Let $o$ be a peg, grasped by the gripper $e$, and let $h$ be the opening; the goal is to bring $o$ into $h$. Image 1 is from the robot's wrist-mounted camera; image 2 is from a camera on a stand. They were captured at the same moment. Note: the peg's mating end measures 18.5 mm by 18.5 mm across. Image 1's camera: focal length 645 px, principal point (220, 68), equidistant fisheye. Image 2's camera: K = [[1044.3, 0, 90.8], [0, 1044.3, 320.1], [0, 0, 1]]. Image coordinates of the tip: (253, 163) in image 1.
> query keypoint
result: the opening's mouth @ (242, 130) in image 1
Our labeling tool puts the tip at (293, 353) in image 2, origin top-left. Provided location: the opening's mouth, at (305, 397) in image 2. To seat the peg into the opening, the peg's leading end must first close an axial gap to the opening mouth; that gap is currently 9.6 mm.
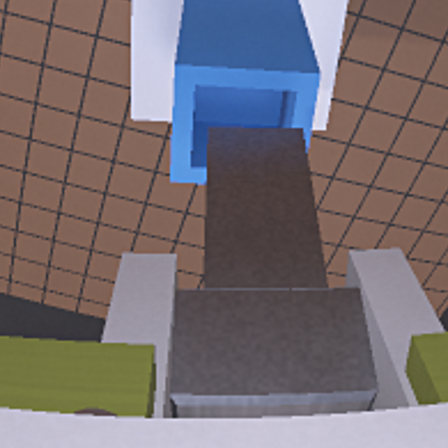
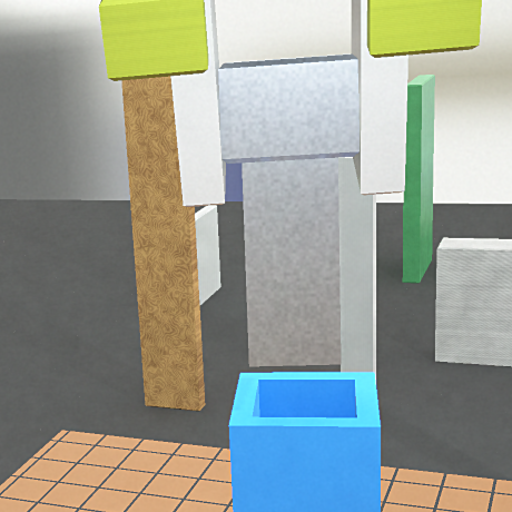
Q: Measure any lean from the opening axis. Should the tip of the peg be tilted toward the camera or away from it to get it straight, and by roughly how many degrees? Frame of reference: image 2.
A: Away from the camera, 4°

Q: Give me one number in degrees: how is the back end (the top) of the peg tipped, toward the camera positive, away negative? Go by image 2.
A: -4°

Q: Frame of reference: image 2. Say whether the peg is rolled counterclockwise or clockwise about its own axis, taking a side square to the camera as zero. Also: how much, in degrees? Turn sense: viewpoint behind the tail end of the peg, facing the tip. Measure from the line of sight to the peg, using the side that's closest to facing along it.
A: counterclockwise, 1°

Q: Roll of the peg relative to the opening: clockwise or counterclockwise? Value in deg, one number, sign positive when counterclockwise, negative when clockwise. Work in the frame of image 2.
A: 4

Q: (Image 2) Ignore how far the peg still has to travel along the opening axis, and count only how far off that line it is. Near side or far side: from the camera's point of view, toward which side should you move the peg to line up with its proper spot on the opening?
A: Near side

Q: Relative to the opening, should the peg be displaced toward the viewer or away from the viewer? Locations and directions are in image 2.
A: Toward the viewer
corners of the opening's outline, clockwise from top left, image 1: (195, 84), (297, 91), (284, 172), (190, 167)
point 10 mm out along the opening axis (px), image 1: (243, 157)
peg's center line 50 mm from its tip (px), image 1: (265, 377)
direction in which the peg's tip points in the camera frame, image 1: [0.00, -0.53, 0.85]
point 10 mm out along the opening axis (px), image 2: (304, 353)
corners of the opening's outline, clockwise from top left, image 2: (258, 379), (354, 379), (357, 417), (252, 417)
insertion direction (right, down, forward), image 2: [0.08, 0.95, 0.30]
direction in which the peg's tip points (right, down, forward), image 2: [0.07, 0.97, 0.24]
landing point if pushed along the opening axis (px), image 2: (294, 394)
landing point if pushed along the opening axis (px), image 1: (252, 137)
